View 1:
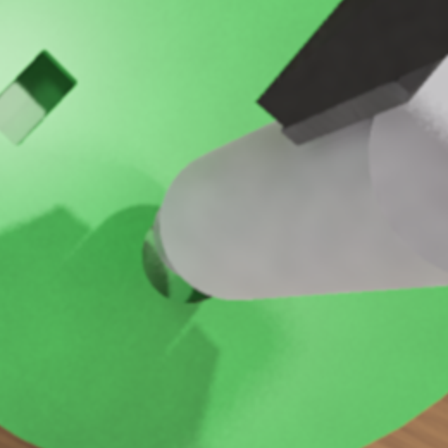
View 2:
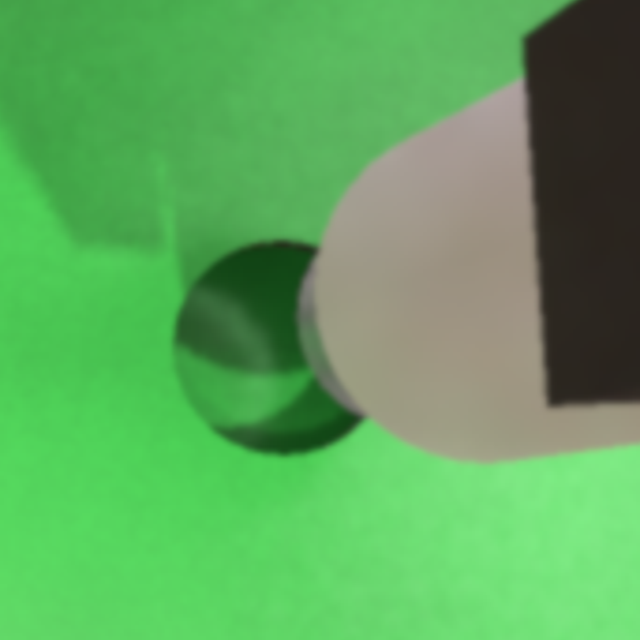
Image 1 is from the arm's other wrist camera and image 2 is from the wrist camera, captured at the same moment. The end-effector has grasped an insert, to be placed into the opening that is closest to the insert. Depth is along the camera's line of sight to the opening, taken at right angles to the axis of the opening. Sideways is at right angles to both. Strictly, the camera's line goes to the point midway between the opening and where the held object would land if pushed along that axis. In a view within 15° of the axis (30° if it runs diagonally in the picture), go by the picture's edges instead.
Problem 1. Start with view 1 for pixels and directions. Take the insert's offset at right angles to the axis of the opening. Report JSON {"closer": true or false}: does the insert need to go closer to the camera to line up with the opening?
{"closer": false}

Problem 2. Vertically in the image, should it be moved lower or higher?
Lower

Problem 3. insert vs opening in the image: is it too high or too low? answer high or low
high

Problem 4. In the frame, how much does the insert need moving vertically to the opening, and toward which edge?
3.3 mm, toward the bottom edge

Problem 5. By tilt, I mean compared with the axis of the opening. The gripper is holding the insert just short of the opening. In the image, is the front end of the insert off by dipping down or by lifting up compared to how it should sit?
down

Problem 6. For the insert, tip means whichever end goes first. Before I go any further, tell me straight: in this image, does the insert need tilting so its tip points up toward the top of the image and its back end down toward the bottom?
Yes

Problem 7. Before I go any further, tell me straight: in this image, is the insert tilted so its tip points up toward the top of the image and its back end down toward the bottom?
No
